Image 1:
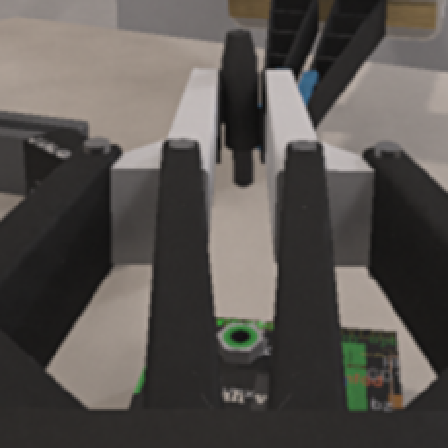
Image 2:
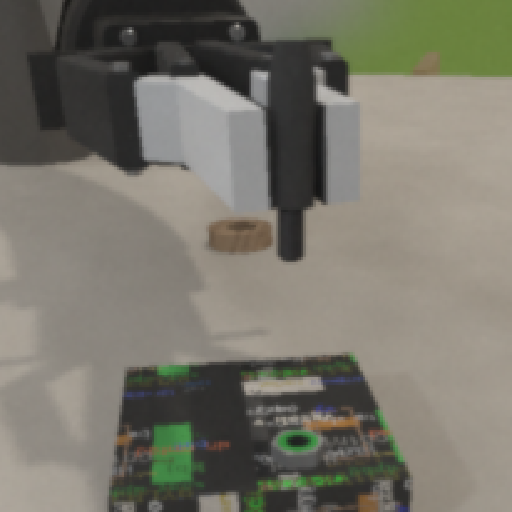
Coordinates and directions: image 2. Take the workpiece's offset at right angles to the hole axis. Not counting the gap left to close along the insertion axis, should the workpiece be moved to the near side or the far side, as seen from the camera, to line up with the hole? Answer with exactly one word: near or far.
far

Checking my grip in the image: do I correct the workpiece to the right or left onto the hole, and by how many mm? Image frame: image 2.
Right, 0.8 mm
